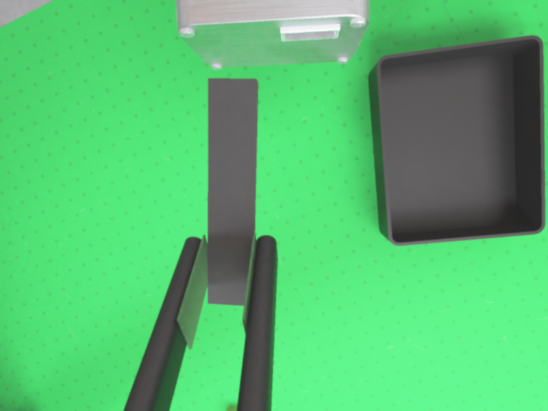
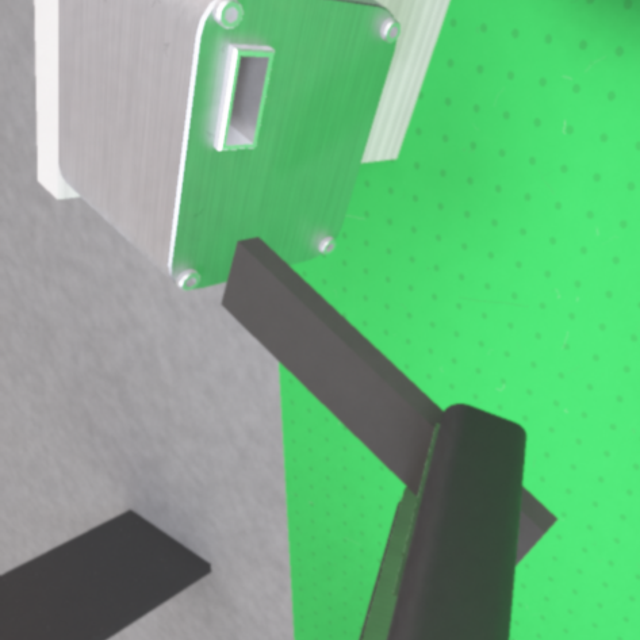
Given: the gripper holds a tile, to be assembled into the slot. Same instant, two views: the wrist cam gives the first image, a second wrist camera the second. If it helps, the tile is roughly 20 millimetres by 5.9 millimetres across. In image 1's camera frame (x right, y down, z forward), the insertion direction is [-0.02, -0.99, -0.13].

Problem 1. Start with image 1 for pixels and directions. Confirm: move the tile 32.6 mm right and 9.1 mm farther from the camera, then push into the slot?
No. Tilt the tile's back end 3° right, pivoting on its tip. Then make that move, and slide it straight in.
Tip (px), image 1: (233, 79)
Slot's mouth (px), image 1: (309, 35)
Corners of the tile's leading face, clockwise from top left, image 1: (207, 77), (256, 78), (258, 81), (211, 81)
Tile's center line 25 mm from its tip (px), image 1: (232, 141)
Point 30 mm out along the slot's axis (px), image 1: (310, 107)
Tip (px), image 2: (238, 270)
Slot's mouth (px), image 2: (247, 102)
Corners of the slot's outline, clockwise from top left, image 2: (240, 55), (269, 57), (252, 143), (225, 145)
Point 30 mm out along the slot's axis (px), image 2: (336, 174)
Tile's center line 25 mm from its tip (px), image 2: (308, 337)
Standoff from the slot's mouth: 19.7 mm
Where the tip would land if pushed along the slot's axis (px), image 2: (185, 223)
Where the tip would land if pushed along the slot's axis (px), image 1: (231, 29)
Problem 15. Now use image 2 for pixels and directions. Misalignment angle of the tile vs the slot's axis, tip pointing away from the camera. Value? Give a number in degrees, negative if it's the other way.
-2
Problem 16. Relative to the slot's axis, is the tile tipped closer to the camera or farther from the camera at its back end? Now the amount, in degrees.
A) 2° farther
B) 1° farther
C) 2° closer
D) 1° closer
A
